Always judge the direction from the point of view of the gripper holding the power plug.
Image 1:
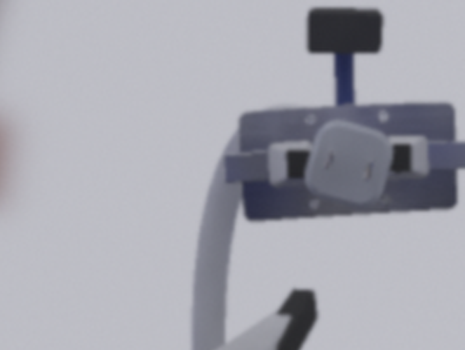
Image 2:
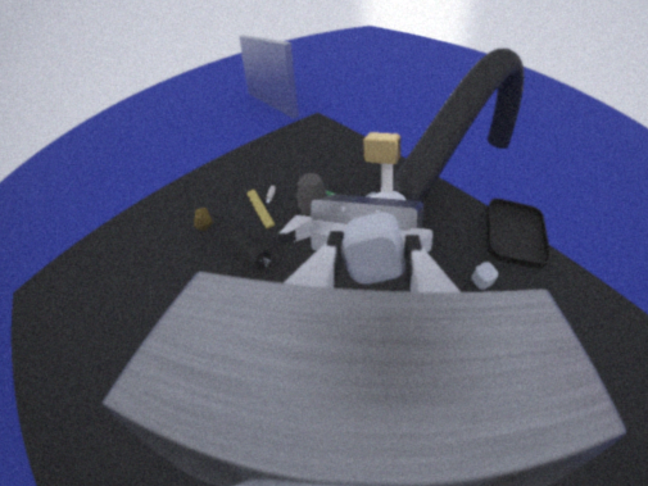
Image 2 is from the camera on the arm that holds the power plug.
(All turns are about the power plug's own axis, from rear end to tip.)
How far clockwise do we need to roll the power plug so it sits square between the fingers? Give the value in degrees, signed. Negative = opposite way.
19
